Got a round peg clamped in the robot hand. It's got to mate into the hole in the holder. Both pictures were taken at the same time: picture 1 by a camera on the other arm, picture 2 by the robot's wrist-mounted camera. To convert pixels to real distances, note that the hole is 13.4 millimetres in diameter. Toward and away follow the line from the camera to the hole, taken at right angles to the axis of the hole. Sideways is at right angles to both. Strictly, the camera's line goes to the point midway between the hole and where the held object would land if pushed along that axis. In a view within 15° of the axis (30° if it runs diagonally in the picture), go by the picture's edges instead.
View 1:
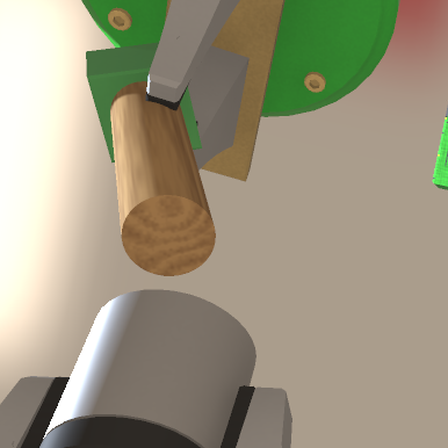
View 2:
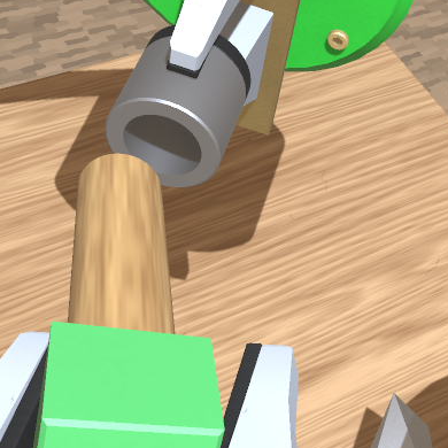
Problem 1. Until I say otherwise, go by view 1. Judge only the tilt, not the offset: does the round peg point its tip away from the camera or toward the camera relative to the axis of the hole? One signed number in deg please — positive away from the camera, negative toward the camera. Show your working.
Tip at (169, 236)
50 mm back along its center line: (148, 124)
If it were straight, that would be at (244, 47)
The difference has a component of 90.4 px away from the camera
At about 4.58 px/mm, that's 90.4 / 4.58 = 19.7 mm
Its back end leans asin(19.7 / 50) = 23° that way, so its tip points toward the camera
Answer: -23
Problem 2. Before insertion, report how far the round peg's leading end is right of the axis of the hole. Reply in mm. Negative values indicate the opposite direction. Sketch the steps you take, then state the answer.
Tip at (169, 236), hole at (177, 343)
Gap along the axis ≈ 18.5 mm
Pushed straight in, it lands at (131, 332)
Its miss has a component of 47.1 px left
Scale that way ≈ 8.48 px/mm
Offset = 47.1 / 8.48 = 5.6 mm
Answer: -5.6
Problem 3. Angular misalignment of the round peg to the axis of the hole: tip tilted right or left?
right
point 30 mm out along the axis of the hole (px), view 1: (229, 195)
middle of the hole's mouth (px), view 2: (162, 145)
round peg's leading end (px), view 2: (120, 189)
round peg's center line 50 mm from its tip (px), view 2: (122, 359)
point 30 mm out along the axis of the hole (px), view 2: (105, 265)
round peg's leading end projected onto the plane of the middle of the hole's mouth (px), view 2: (155, 119)
